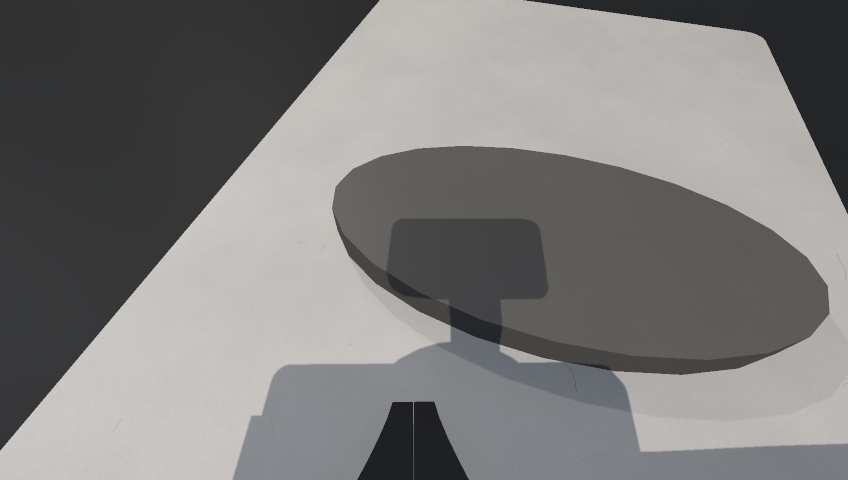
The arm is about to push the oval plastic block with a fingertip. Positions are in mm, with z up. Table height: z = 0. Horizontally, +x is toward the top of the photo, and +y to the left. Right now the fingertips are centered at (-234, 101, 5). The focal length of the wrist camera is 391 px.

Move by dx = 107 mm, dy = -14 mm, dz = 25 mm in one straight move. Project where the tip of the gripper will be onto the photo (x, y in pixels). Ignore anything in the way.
(456, 95)

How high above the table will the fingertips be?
30 mm

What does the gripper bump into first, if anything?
The oval plastic block

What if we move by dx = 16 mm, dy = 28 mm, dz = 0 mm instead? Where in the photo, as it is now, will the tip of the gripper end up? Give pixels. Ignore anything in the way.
(313, 362)
